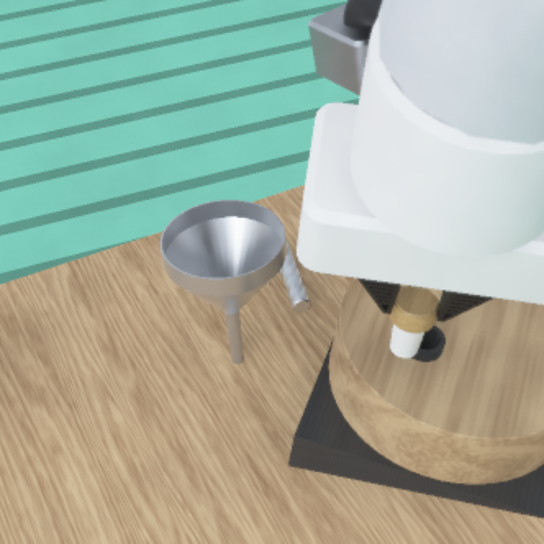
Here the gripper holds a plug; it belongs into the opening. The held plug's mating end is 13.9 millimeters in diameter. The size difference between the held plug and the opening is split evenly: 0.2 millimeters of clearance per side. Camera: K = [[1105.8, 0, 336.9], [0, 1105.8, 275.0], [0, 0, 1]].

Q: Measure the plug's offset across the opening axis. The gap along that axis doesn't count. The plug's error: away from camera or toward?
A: Toward the camera.

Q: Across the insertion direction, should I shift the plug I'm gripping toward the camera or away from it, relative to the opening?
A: I should shift it away from the camera.

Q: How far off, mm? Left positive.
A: 7.5 mm

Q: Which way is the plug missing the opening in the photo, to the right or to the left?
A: It's missing it to the left.

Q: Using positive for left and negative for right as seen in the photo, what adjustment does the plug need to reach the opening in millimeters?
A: -7.5 mm
